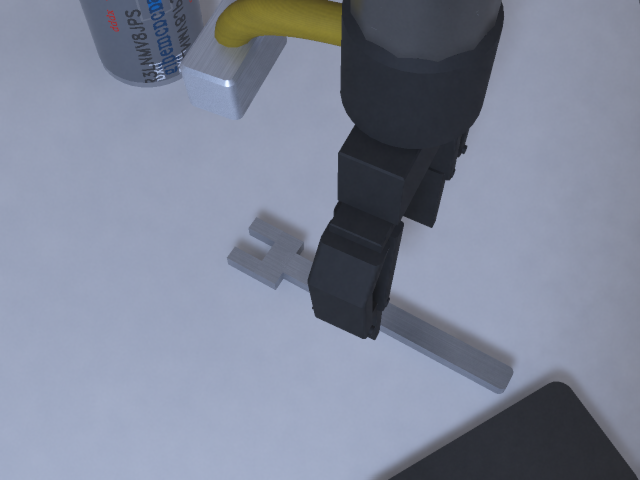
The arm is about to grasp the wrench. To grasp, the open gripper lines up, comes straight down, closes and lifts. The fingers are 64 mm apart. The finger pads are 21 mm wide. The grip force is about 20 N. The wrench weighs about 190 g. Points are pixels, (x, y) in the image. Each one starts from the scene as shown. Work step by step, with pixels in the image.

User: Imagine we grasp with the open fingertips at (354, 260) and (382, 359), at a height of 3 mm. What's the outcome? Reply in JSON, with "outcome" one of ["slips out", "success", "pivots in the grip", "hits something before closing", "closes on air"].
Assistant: Way in: clear.
The fingers overlap it by 5 mm from their tips.
Width at the pads: 39 mm
Once gripped, the pads press on it head-on.
Weight: about 190 g
Center of mass: (357, 302), 7 mm horizontally from the middle of where it's gripped
The pads can hold that.
Answer: {"outcome": "success"}

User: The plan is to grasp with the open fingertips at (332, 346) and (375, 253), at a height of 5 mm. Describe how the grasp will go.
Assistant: Way in: clear.
The fingers overlap it by 4 mm from their tips.
Width at the pads: 16 mm
Once gripped, the pads press on it head-on.
Weight: about 190 g
Center of mass: (357, 302), 2 mm horizontally from the middle of where it's gripped
The pads can hold that.
Answer: It's held firmly, and lifts cleanly.
